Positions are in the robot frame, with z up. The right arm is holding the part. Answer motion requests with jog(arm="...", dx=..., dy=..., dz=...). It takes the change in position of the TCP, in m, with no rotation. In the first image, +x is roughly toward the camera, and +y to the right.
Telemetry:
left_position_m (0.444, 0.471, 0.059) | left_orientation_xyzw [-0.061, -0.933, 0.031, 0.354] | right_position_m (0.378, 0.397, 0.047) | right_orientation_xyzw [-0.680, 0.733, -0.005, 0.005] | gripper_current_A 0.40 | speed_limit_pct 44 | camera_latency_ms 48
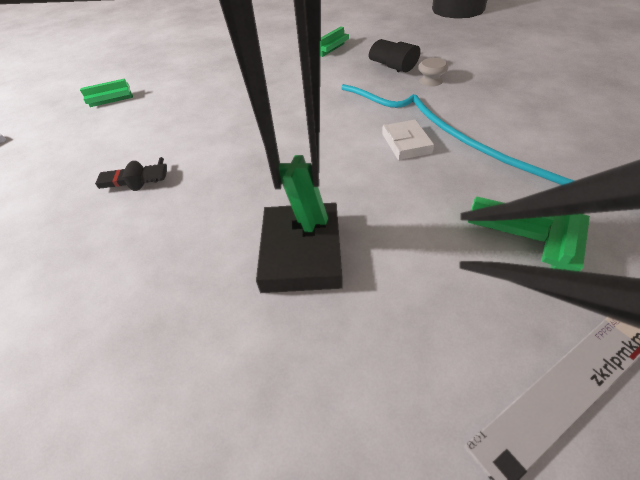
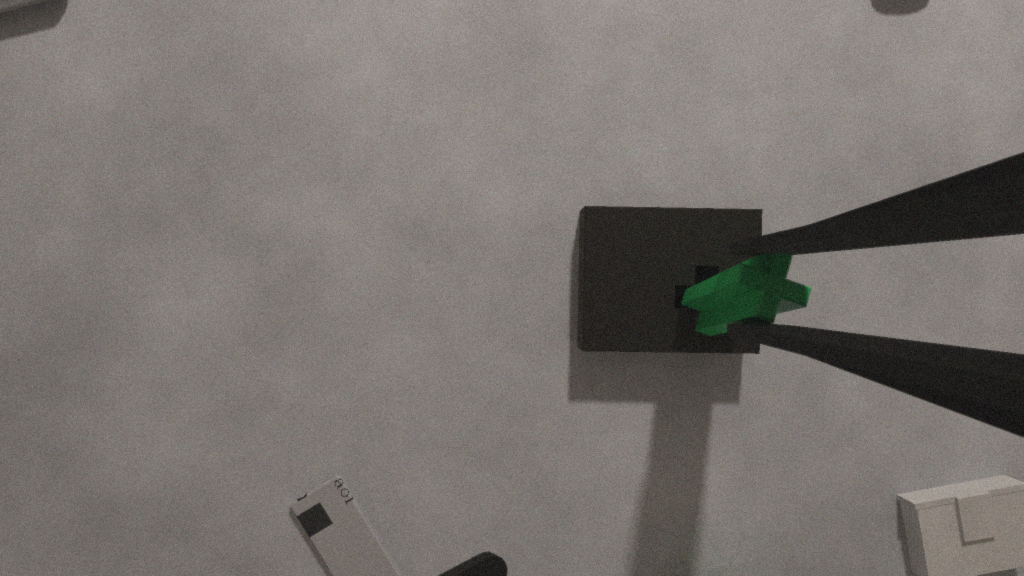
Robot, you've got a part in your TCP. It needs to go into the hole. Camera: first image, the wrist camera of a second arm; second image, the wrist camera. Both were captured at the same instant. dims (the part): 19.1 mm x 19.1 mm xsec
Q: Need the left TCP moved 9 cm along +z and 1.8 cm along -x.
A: jog(arm="left", dx=-0.018, dy=0.000, dz=0.090)
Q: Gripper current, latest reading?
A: 0.40 A
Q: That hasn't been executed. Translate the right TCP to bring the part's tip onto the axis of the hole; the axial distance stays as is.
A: jog(arm="right", dx=0.000, dy=-0.003, dz=0.000)
